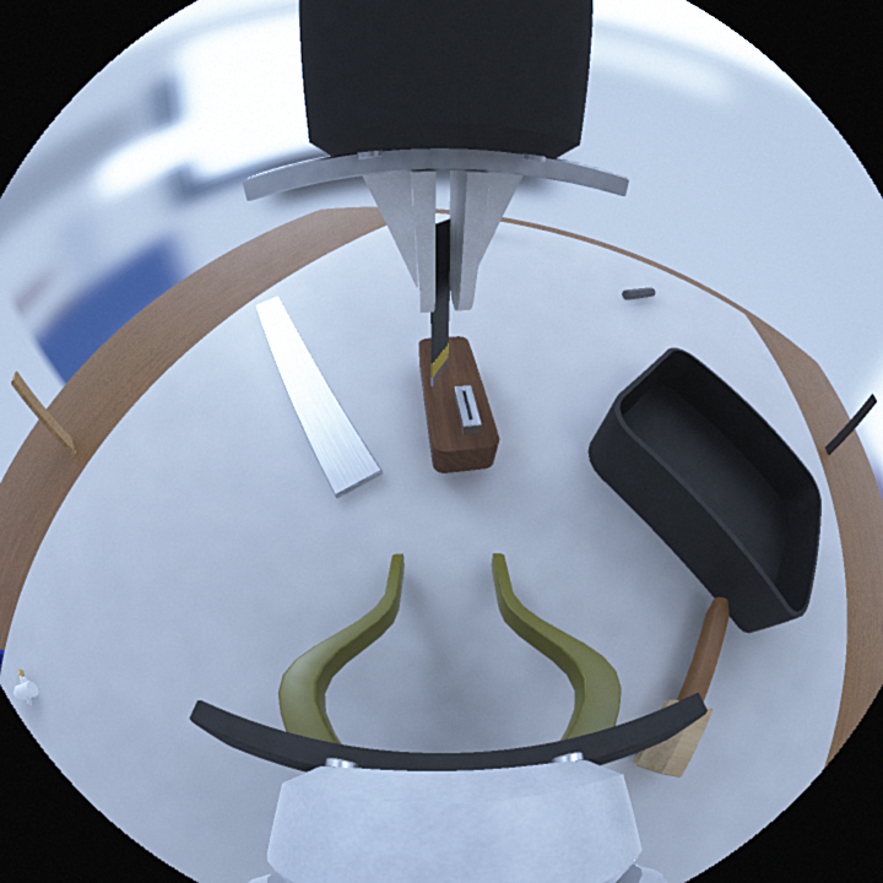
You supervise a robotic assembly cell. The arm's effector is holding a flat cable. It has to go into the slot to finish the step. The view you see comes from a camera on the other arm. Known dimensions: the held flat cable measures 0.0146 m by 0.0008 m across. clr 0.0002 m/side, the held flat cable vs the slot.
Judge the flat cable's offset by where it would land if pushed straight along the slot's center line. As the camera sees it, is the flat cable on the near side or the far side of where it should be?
the far side

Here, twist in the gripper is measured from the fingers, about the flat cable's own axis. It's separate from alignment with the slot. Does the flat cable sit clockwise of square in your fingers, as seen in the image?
Yes

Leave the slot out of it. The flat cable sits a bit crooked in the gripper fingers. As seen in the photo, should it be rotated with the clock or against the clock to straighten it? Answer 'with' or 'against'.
against

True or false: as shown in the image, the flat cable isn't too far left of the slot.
False

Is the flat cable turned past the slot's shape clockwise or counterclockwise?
clockwise

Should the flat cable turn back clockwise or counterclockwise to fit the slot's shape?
counterclockwise

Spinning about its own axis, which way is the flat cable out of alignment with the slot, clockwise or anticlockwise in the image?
It's out clockwise.

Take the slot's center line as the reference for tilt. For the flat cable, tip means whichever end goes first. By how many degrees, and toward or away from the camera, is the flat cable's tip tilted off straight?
3.2 degrees, toward the camera.
